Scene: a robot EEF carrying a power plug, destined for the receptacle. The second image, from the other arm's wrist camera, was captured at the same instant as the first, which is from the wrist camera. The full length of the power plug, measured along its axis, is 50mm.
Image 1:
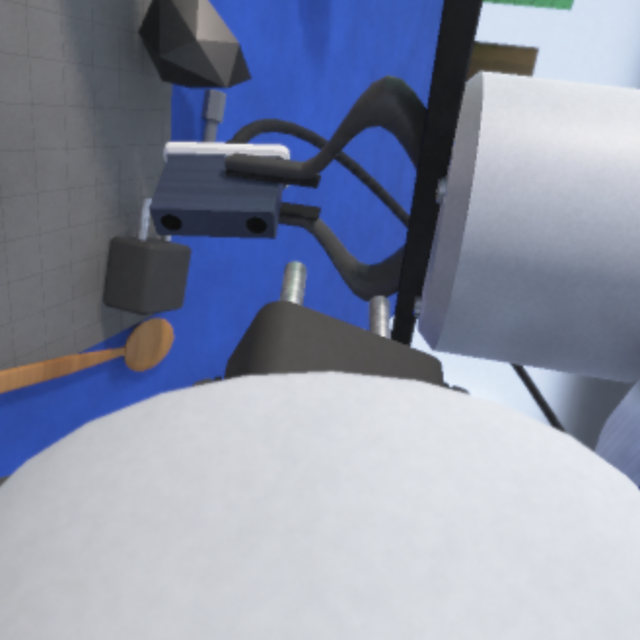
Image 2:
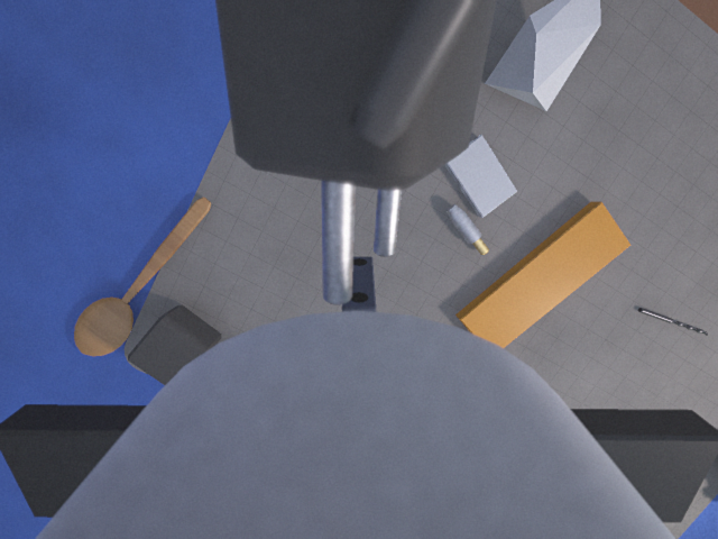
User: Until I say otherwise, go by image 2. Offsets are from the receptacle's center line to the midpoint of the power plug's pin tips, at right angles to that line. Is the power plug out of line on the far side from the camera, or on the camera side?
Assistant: On the camera side, 28.3 mm.

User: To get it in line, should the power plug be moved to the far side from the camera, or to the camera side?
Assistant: To the far side from the camera, 28.3 mm.

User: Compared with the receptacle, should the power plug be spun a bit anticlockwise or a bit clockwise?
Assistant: anticlockwise

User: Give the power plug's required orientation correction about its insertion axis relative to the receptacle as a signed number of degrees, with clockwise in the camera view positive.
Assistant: -26°

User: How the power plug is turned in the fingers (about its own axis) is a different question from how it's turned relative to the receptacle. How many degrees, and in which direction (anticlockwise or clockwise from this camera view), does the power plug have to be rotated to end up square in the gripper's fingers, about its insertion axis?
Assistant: 26°, anticlockwise

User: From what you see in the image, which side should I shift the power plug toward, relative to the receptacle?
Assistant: The left

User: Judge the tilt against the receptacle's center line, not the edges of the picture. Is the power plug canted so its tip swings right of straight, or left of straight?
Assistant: Left

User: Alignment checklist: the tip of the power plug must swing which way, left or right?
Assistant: right

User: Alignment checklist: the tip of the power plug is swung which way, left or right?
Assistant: left

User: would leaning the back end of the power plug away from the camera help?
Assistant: no
